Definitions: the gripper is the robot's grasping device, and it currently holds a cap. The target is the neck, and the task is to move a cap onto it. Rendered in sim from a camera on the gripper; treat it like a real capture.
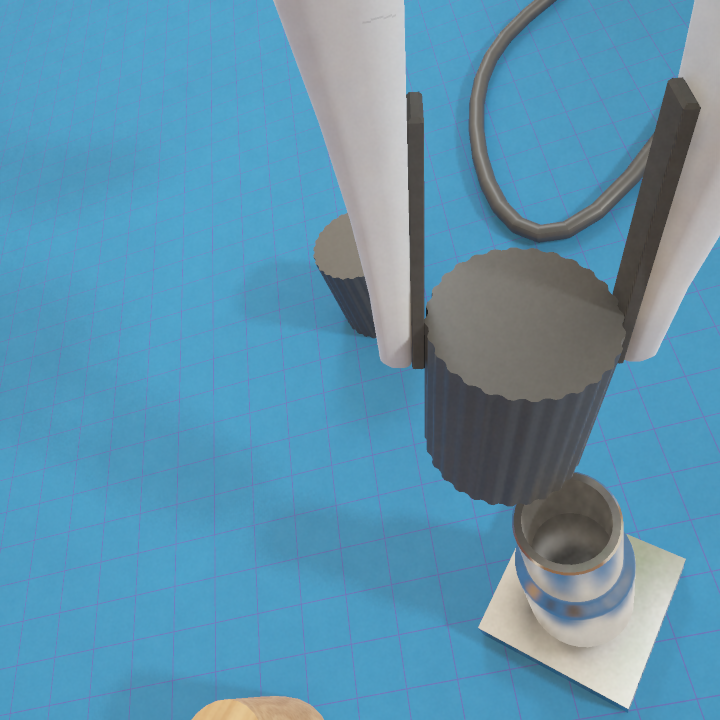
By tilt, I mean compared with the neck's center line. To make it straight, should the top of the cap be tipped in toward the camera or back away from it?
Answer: It should be tipped 2 degrees in toward the camera.
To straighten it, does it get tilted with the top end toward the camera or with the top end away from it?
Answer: Top toward
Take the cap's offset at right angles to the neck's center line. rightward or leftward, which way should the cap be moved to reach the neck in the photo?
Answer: rightward
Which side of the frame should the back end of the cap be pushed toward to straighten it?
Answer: Left
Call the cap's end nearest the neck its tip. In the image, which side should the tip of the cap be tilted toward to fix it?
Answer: Right
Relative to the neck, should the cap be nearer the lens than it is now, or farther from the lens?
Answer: Nearer
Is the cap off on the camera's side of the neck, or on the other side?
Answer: the other side
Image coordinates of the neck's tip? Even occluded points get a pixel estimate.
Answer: (566, 520)
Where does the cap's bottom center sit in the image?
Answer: (502, 434)
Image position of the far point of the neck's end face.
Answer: (552, 471)
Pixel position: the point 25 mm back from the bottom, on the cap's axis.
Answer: (521, 329)
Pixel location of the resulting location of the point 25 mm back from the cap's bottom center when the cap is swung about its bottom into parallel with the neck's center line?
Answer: (473, 343)
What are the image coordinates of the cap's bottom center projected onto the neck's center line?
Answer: (561, 497)
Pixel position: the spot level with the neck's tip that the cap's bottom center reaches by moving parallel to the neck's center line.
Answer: (510, 460)
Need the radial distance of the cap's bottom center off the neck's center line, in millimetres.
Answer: 12.6 mm
